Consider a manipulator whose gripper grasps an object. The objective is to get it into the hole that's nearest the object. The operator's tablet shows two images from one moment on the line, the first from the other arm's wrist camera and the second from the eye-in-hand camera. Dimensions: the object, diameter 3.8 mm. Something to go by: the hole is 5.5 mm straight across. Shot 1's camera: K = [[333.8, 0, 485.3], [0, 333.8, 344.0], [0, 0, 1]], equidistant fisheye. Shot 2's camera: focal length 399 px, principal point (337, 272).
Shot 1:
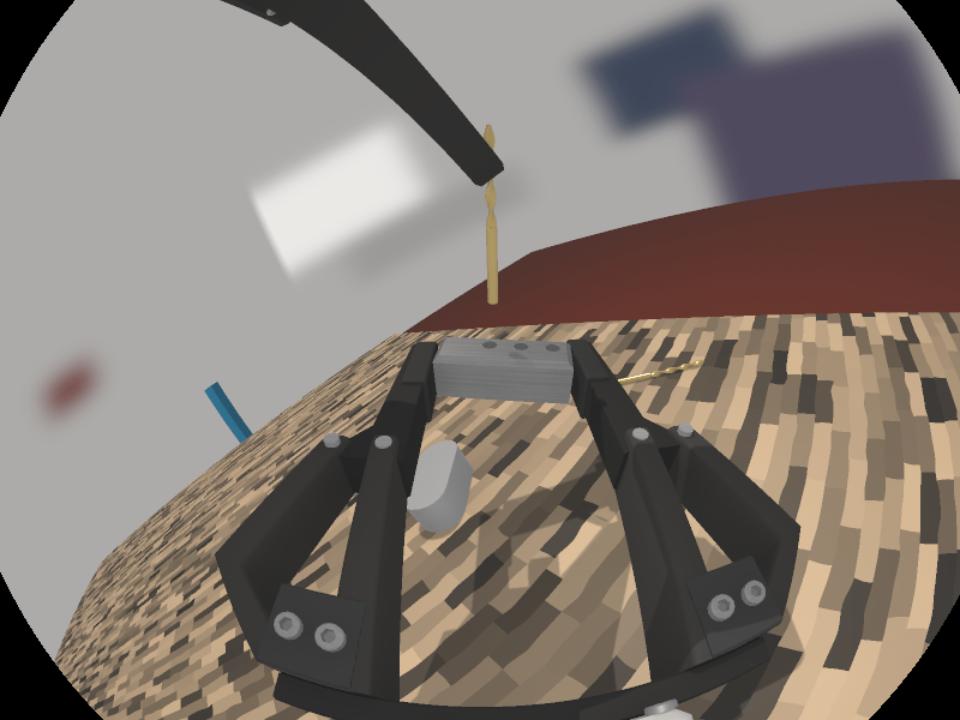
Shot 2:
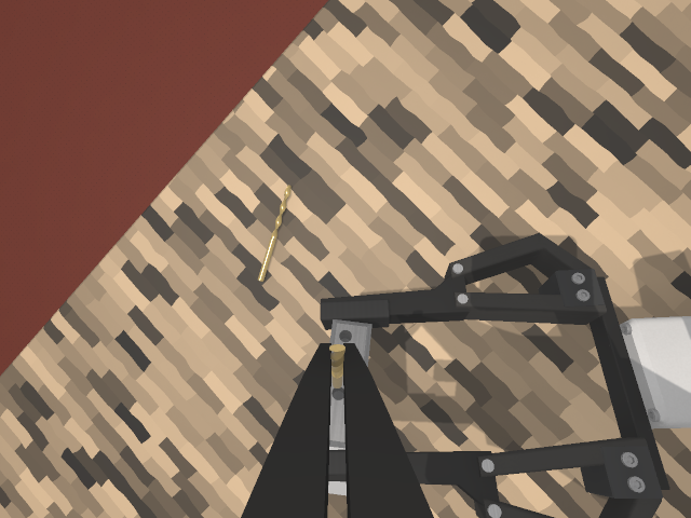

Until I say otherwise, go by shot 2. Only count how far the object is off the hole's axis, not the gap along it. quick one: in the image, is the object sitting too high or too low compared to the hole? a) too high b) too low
a
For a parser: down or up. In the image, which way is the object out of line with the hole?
up
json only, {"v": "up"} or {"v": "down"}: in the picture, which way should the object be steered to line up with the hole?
{"v": "down"}
